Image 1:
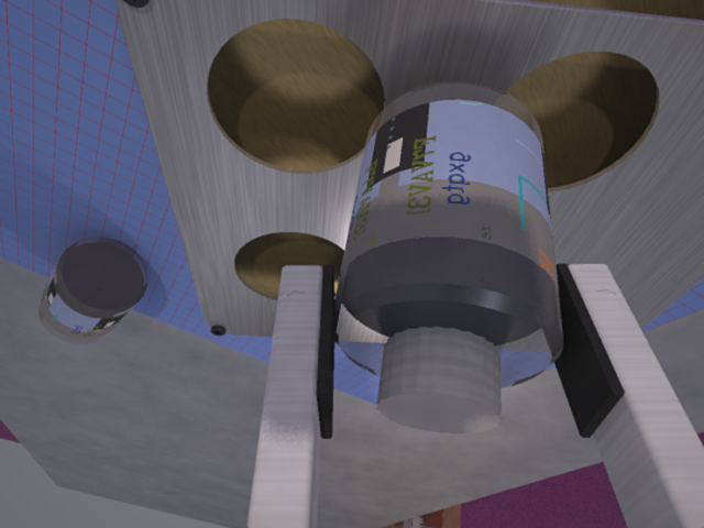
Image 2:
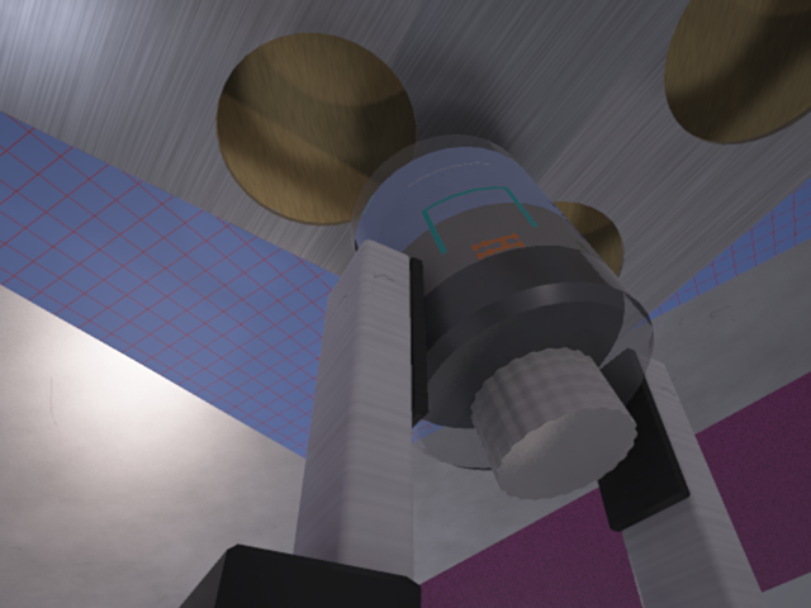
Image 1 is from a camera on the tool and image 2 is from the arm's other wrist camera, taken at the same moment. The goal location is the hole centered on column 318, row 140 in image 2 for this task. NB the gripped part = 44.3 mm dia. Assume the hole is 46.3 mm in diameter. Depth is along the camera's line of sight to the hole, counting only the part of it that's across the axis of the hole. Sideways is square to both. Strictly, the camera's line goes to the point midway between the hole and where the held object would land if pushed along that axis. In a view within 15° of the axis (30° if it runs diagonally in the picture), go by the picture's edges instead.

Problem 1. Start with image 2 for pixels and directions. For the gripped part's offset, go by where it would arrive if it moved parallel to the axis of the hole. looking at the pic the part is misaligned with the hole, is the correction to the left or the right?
to the left
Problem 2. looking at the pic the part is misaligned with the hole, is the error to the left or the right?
to the right
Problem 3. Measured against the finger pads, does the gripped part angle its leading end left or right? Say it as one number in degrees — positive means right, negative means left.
-8.8
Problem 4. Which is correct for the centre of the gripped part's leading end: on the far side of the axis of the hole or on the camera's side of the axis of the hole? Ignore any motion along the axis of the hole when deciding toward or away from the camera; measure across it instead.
Far side
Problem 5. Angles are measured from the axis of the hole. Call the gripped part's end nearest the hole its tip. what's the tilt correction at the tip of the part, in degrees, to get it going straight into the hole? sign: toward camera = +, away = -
-1.9°
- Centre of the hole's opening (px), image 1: (564,131)
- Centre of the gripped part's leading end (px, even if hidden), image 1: (450,151)
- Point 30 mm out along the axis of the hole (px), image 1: (597,211)
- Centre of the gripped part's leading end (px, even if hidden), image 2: (439,219)
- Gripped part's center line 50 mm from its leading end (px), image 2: (518,366)
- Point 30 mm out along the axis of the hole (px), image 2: (311,201)
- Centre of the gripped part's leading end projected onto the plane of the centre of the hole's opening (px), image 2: (435,200)
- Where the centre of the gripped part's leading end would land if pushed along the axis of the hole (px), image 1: (446,127)
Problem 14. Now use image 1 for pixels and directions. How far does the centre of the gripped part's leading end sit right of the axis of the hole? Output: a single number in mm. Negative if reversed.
-28.6
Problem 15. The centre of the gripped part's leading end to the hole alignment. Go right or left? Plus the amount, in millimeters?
Right, 28.6 mm
